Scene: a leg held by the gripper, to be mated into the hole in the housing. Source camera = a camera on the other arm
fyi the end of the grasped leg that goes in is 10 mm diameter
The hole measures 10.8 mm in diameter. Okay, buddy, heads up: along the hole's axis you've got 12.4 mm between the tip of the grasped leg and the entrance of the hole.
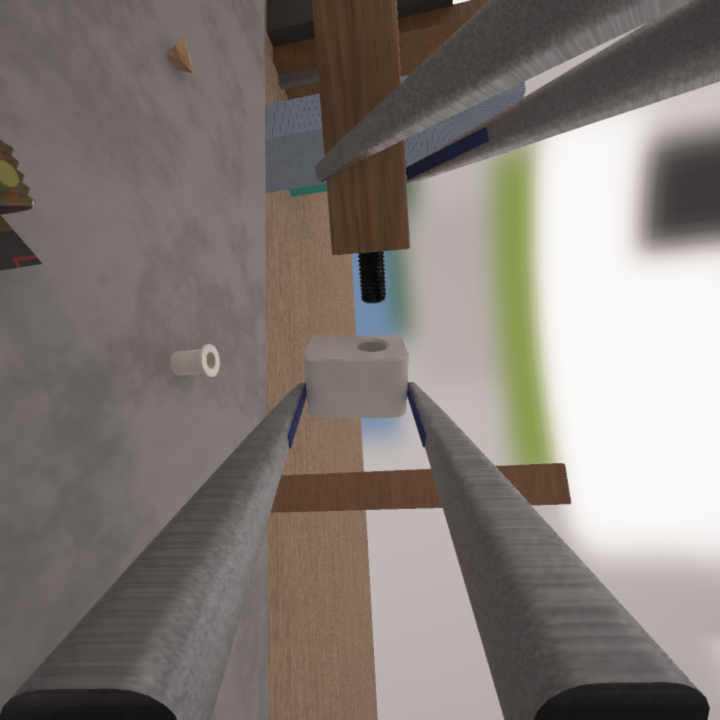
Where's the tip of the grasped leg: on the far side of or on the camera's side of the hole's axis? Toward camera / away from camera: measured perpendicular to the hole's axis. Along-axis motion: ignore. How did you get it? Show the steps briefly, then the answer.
Leading end at (373, 299), hole at (371, 344)
Gap along the axis ≈ 12.4 mm
Pushed straight in, it lands at (373, 328)
Its miss has a component of 15.8 px away from the camera
Scale that way ≈ 0.95 px/mm
Offset = 15.8 / 0.95 = 16.6 mm
Answer: far side
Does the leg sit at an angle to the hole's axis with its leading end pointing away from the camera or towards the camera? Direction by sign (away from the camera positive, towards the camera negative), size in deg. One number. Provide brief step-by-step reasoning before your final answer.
If it were straight, the leg would be seen about 74° from end-on
It's seen about 68° from end-on
Its rear end leans 74 - 68 = 6° towards the camera, so its leading end points away from the camera
Answer: 6
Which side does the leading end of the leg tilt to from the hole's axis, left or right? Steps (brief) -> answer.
Leading end at (373, 299)
50 mm back along its center line: (364, 155)
If it were straight, that would be at (375, 154)
The difference has a component of 11.3 px left
At about 3.02 px/mm, that's 11.3 / 3.02 = 3.7 mm
Its rear end leans asin(3.7 / 50) = 4° that way, so its leading end points right
Answer: right
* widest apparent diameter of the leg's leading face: 24 px
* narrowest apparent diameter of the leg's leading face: 9 px
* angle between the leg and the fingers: 69°
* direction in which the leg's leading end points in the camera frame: [0.08, 0.86, 0.51]
